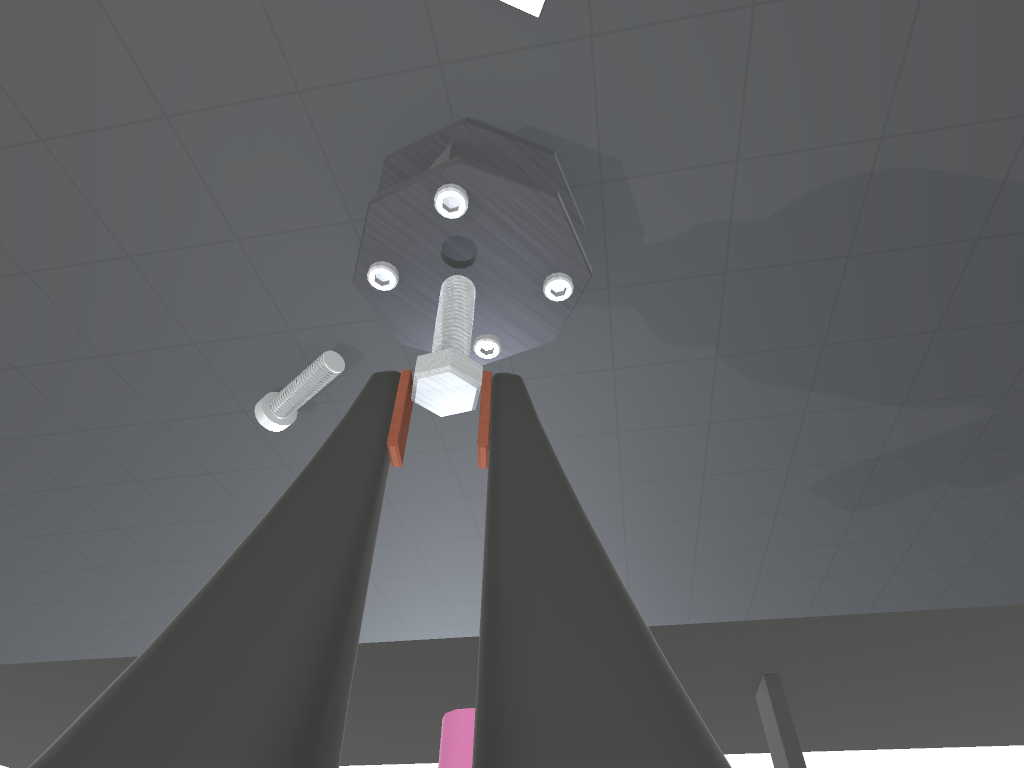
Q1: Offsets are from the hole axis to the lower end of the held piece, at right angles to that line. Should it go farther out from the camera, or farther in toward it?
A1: Farther in toward the camera, 7.8 mm.
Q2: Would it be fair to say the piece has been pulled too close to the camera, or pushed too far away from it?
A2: pushed
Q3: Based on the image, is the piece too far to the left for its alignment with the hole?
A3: No
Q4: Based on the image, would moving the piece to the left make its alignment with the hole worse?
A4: No
